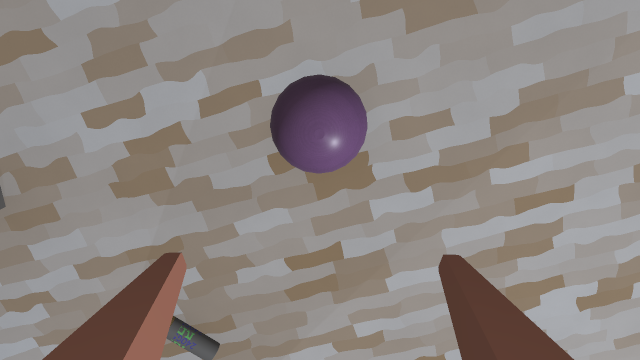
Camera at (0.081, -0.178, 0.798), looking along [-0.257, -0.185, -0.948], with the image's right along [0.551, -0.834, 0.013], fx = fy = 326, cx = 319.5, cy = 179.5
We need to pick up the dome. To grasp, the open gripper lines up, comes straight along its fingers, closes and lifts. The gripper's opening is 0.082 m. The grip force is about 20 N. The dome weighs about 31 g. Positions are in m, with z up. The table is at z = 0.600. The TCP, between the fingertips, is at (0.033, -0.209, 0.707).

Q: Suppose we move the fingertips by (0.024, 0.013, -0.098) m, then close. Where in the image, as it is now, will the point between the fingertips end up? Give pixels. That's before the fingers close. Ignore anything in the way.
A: (318, 126)

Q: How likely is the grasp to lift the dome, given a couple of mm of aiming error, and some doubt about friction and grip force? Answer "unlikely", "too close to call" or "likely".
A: likely
